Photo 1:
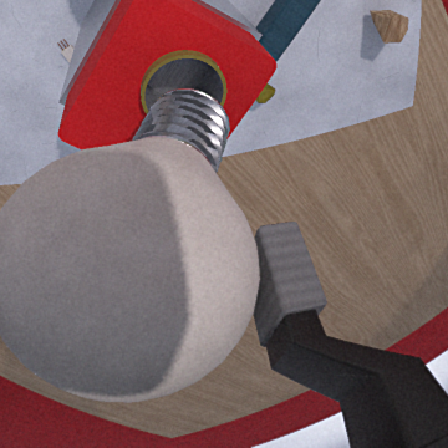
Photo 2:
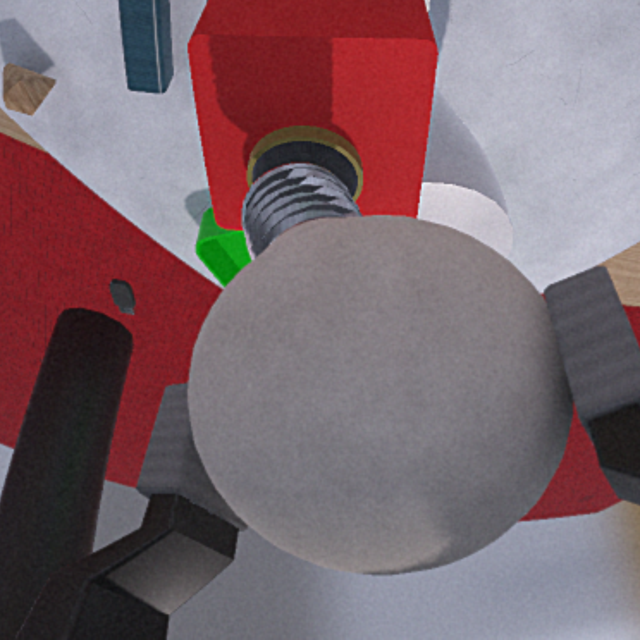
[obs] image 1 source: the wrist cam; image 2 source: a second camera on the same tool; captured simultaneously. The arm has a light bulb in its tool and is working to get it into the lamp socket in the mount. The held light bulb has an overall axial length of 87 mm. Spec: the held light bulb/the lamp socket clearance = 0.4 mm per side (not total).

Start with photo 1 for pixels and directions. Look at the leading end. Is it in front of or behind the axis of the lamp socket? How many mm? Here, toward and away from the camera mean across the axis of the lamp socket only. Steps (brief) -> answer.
Photo 1: leading end at [189, 121], lamp socket at [184, 94]
Photo 2: leading end at [294, 208], lamp socket at [304, 181]
Let g be the gap along the axis, d the offset away from photo 1's camera, and s the offset to the right in photo 1
s ≈ -0.8 mm
In photo 1 it looks 8.4 mm out along the axis: 0.48 g + 0.88 d + 0.01 s = 8.4
In photo 2 it looks 6.6 mm out along the axis: 0.69 g - 0.45 d + 0.56 s = 6.6
Solving: g = 12.1 mm, d = 2.9 mm
Answer: behind, 2.9 mm
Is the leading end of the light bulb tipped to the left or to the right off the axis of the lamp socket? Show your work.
Leading end at [189, 121]
50 mm back along its center line: [136, 243]
If it were straight, that would be at [222, 235]
The difference has a component of 86.8 px to the left
At about 4.6 px/mm, that's 86.8 / 4.6 = 18.9 mm
Its tail end leans asin(18.9 / 50) = 22° that way, so its leading end points to the right
Answer: right
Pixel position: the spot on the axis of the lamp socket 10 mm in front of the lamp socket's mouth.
[188, 109]
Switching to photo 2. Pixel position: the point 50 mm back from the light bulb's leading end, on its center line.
[361, 356]
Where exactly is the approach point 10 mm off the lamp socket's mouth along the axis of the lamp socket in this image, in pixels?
[302, 210]
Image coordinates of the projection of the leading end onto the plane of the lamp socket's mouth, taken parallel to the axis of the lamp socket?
[297, 173]
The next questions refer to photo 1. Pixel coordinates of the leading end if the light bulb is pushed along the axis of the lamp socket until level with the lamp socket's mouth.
[184, 103]
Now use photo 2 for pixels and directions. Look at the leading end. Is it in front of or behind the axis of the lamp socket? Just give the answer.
in front
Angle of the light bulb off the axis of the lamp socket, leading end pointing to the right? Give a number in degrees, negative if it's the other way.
-14
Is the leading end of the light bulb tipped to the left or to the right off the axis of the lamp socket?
left
